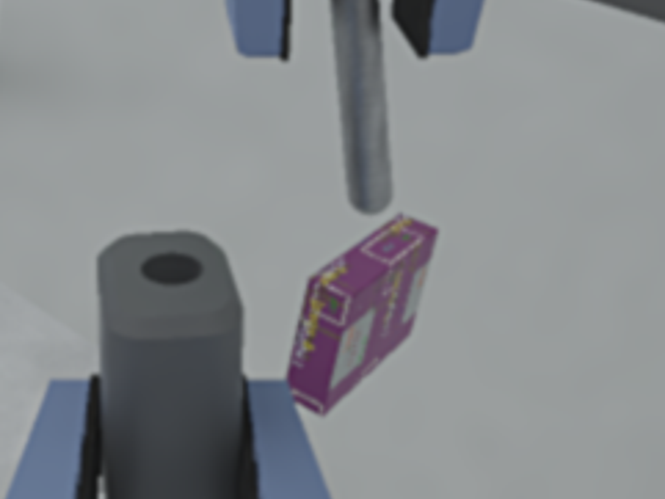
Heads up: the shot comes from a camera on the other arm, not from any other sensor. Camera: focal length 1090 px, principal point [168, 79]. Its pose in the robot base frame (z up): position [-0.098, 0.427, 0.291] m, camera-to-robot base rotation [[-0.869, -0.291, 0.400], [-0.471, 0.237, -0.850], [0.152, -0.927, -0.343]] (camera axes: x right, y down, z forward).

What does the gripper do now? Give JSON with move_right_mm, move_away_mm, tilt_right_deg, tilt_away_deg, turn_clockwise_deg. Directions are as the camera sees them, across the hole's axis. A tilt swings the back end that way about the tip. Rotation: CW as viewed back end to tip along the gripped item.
{"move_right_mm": -27.8, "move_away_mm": -18.8, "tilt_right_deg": 8, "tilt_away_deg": 4, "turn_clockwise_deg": 0}

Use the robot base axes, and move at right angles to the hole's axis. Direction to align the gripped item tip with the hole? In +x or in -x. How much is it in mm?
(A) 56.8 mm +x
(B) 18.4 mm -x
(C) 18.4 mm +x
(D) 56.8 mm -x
C

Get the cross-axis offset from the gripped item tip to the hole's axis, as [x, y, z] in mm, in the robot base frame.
[18.4, 27.7, -4.7]

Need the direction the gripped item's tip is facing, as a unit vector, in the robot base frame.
[-0.23, -0.18, -0.96]
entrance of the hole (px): [171, 268]
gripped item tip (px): [371, 212]
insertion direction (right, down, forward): [0.00, 0.94, 0.35]
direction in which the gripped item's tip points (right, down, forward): [0.14, 0.91, 0.39]
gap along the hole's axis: 0.4 mm
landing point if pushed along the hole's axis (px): [371, 214]
